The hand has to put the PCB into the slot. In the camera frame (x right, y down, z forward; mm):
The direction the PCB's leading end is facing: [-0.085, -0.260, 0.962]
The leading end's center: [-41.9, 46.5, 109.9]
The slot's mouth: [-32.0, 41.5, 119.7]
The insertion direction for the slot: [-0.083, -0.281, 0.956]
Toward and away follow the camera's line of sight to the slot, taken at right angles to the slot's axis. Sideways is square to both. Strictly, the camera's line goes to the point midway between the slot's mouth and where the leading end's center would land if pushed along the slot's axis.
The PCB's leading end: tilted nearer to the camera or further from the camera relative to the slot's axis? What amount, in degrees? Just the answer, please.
Further, 1°
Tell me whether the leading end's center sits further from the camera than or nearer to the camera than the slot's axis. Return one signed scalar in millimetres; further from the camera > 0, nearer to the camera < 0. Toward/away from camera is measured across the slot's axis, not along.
5.8
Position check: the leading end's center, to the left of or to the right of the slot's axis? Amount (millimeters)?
Left, 9.4 mm
